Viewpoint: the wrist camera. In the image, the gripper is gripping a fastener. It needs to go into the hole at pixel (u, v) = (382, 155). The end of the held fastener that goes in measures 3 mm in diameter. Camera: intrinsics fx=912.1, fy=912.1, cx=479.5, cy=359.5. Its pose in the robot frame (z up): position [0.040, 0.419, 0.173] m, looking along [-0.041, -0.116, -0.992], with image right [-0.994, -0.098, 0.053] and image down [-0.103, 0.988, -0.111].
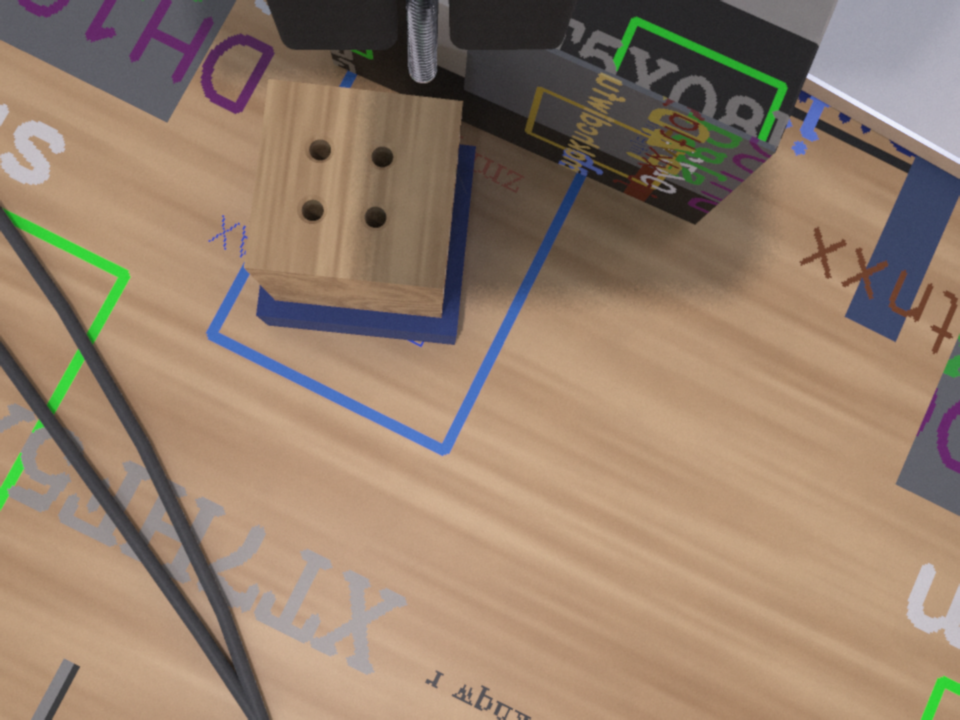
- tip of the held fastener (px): (422,70)
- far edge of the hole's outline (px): (381,145)
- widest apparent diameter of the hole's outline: 22 px
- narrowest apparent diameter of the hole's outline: 21 px
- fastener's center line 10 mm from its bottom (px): (422,26)
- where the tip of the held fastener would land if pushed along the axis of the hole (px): (425,184)
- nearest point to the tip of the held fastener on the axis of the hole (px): (362,30)
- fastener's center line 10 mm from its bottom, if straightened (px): (421,26)
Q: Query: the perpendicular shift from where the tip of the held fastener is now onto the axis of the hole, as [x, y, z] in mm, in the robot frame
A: [6.9, -3.7, 0.0]
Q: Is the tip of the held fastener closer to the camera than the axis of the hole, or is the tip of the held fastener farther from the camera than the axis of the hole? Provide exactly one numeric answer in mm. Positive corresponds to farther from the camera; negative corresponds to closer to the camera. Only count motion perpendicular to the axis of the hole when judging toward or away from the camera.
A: -5
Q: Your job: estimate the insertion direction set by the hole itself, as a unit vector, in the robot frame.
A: [0.00, 0.00, -1.00]
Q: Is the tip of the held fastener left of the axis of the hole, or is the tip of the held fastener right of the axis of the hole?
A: right
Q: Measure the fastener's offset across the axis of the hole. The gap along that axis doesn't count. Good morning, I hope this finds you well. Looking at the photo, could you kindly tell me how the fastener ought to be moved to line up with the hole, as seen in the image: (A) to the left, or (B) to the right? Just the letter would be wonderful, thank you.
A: A
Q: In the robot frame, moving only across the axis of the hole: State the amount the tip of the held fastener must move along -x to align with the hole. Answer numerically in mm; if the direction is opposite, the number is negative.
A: -7
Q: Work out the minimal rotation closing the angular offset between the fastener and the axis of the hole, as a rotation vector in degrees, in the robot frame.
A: [0, 0, 0]
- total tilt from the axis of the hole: 0 degrees
